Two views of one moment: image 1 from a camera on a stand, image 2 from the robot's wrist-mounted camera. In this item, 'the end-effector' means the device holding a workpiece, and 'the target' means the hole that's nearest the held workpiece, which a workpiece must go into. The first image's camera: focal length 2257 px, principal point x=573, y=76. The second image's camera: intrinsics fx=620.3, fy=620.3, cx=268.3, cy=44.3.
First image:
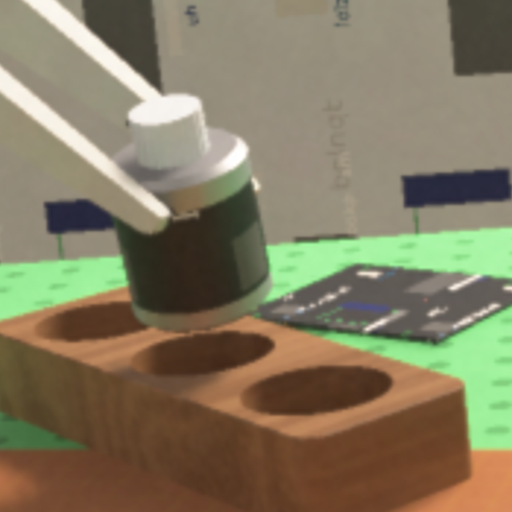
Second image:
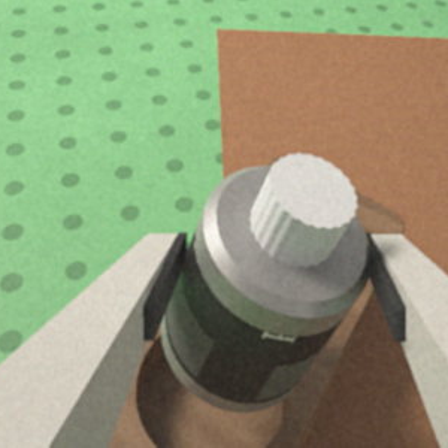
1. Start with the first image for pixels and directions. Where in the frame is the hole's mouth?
x=202, y=353
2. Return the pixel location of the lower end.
x=205, y=302
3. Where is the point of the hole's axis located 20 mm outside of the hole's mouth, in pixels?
x=194, y=278
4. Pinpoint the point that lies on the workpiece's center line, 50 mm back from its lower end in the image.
x=167, y=123
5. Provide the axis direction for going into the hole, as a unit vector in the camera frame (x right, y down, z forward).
[0.08, 0.98, 0.18]
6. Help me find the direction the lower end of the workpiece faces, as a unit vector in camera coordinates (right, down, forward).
[0.13, 0.92, 0.37]
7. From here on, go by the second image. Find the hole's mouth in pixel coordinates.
x=213, y=384
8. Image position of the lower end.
x=233, y=336
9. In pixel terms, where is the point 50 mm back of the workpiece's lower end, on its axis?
x=306, y=201
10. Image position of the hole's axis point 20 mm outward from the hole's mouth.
x=218, y=341
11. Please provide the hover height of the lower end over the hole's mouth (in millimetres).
14.8 mm
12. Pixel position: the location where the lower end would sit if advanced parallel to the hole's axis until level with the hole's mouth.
x=229, y=367
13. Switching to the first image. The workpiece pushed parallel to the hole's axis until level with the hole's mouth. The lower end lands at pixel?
x=211, y=357
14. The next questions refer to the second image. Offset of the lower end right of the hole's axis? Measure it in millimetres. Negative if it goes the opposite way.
+3.4
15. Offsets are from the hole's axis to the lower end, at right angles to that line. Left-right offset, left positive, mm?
-3.4 mm
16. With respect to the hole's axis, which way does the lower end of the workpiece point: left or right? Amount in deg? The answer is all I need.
left, 12°
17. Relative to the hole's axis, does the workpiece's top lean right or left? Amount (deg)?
right, 12°
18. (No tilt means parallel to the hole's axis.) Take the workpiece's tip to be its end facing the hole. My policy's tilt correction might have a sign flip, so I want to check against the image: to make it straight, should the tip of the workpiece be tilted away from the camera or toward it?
The tip should be tilted away from the camera.
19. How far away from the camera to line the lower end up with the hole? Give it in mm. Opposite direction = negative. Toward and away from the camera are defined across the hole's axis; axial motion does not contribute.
-4.5
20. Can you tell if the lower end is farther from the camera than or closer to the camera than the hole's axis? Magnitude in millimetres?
farther, 4.5 mm
